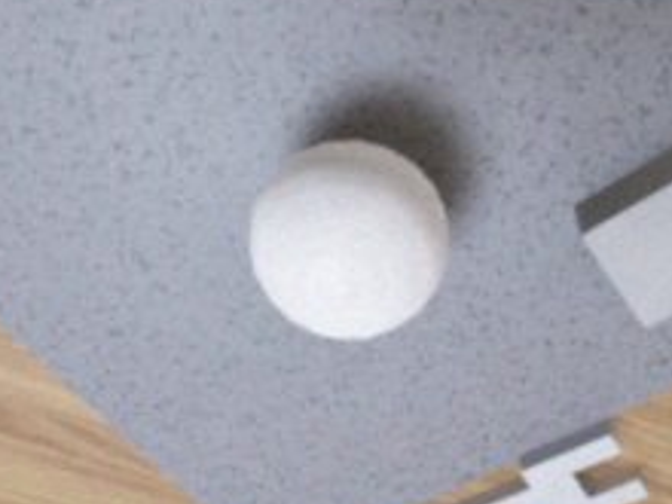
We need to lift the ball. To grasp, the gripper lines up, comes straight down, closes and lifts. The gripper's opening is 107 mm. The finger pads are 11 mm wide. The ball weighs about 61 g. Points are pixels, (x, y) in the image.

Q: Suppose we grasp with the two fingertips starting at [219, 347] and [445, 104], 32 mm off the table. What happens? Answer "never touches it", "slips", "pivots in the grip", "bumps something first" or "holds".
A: holds
